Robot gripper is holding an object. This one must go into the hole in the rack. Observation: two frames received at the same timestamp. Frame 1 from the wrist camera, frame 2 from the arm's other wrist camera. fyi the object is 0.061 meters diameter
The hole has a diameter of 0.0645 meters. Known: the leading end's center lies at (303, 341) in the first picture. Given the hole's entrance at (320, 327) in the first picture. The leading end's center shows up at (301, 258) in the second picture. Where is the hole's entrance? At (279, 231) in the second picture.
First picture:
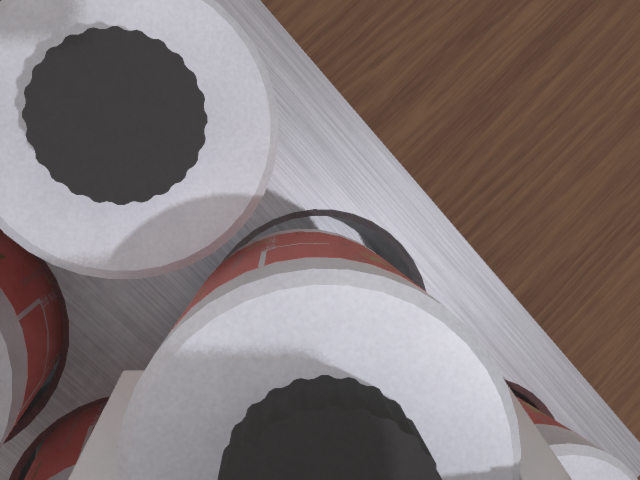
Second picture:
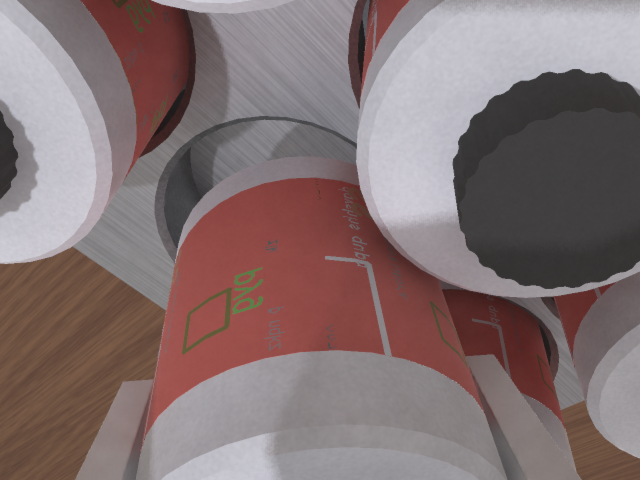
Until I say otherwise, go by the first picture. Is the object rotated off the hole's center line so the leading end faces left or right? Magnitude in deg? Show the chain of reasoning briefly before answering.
Leading end at (303, 341)
50 mm back along its center line: (314, 413)
If it were straight, that would be at (358, 407)
The difference has a component of 43.1 px left
At about 5.19 px/mm, that's 43.1 / 5.19 = 8.3 mm
Its back end leans asin(8.3 / 50) = 10° that way, so its leading end points right
Final answer: 10° right
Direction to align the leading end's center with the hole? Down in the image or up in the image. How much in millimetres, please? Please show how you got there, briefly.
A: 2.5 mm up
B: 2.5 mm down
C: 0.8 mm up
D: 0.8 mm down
Leading end at (303, 341), hole at (320, 327)
Gap along the axis ≈ 11.7 mm
Pushed straight in, it lands at (295, 331)
Its miss has a component of 2.6 px down in the image
Scale that way ≈ 3.41 px/mm
Offset = 2.6 / 3.41 = 0.8 mm
Final answer: C
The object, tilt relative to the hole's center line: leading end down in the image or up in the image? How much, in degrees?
1° up
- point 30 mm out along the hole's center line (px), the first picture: (349, 355)
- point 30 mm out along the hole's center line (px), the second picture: (261, 310)
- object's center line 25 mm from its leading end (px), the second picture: (307, 329)
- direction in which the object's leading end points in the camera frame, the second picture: [-0.07, -0.61, 0.79]
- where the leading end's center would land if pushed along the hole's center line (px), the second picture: (306, 229)
